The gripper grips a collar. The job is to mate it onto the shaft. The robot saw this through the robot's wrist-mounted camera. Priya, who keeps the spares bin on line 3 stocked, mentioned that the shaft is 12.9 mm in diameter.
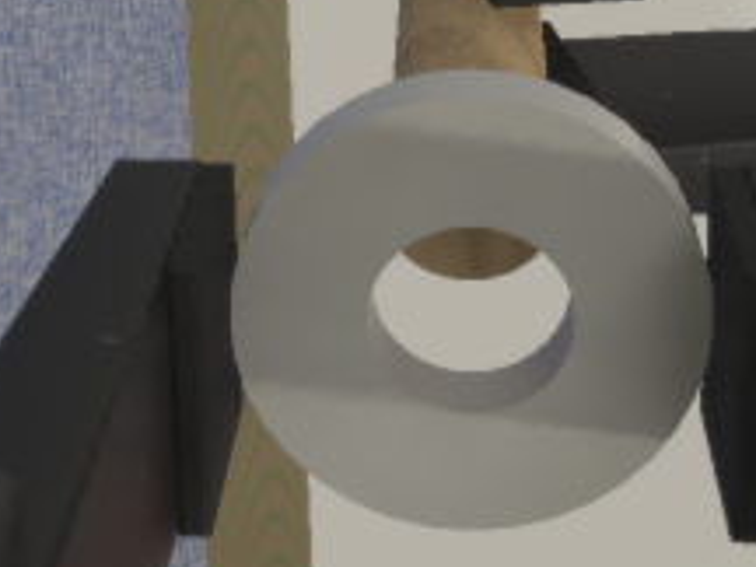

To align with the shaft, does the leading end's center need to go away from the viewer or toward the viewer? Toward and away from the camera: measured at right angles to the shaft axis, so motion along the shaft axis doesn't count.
toward
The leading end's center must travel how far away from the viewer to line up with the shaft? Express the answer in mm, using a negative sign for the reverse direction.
-4
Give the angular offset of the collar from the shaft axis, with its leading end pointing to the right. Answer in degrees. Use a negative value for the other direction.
0
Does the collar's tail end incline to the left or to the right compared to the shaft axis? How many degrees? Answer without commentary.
0 degrees
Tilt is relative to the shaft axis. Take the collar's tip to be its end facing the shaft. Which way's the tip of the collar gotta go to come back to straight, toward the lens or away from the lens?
Toward
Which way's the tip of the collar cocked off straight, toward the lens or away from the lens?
Away
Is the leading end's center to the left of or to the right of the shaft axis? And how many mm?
0 mm
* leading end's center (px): (471, 283)
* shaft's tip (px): (470, 210)
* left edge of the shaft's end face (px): (383, 210)
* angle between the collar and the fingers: 0 degrees
